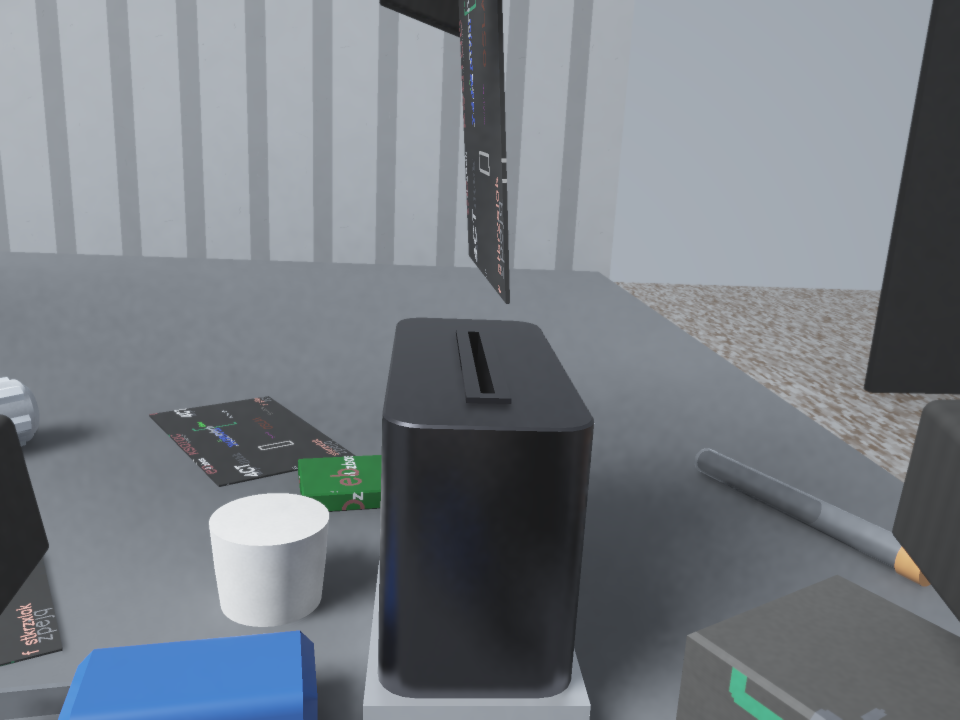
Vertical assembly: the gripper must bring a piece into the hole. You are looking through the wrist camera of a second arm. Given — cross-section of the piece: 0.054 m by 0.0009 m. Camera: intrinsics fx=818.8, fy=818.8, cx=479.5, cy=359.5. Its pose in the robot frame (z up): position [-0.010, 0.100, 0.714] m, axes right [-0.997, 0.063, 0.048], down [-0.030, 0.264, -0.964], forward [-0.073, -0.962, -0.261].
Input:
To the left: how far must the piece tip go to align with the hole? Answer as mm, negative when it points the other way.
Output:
+1
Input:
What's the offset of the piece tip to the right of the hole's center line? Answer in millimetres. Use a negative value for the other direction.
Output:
+1
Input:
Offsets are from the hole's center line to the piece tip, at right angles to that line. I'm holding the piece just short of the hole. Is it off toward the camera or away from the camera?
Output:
It's off toward the camera.
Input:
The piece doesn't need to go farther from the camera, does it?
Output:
Yes, it does.
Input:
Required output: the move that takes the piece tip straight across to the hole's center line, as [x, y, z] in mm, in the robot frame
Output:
[0.1, -7.6, 0.0]
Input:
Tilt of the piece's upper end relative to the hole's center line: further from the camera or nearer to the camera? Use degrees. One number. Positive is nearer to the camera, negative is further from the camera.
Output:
+2.5
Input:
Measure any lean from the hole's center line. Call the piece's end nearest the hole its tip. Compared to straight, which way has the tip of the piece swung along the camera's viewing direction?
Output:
Away from the camera
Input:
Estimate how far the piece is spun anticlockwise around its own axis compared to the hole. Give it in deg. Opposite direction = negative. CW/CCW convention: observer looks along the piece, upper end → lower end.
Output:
+4.8
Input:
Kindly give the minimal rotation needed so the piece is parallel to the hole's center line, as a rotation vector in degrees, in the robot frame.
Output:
[2, -5, 0]
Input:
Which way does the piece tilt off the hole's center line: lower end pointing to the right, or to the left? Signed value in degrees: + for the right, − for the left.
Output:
+4.8
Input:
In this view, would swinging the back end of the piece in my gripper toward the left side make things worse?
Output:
Yes
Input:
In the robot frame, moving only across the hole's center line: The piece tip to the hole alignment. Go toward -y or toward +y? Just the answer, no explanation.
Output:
-y
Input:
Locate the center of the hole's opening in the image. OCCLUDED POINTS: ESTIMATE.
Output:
(479, 358)
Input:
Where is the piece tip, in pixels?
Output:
(486, 277)
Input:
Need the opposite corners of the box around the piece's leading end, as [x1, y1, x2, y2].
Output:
[469, 257, 508, 302]
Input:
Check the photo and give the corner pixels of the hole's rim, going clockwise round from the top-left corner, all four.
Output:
(467, 331), (478, 331), (495, 393), (480, 393)
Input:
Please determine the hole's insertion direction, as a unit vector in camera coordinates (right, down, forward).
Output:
[-0.05, 0.96, 0.26]
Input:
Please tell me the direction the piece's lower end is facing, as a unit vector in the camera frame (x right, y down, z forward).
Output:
[0.04, 0.95, 0.30]
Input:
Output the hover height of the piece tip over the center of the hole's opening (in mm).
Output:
21 mm
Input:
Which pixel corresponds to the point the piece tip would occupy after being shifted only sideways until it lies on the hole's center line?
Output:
(483, 271)
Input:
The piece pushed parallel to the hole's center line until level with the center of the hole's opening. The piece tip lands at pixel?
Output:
(482, 366)
